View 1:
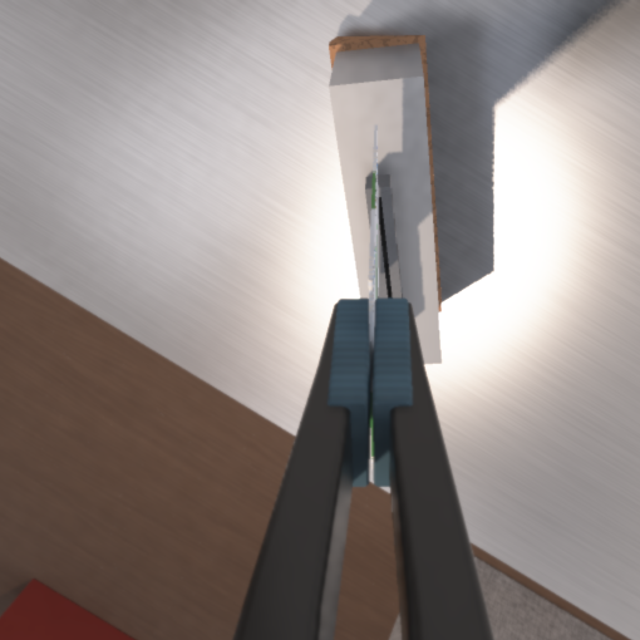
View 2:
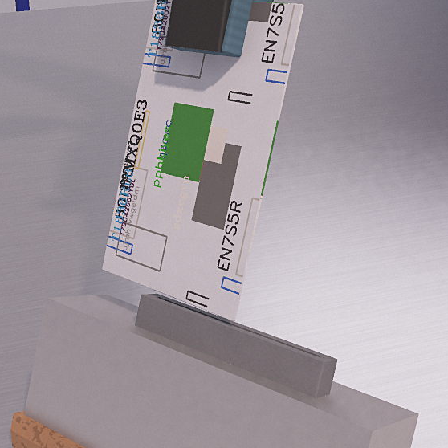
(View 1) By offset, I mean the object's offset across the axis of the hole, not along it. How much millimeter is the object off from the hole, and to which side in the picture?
3.6 mm to the left
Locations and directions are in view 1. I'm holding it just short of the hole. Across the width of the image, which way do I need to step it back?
To the right.
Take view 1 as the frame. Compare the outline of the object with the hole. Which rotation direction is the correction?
Counterclockwise
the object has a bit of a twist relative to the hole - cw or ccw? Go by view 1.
cw
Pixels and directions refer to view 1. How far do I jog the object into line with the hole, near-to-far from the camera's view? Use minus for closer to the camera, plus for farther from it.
+24.3 mm
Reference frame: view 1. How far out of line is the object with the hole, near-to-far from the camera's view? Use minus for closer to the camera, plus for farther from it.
-24.3 mm
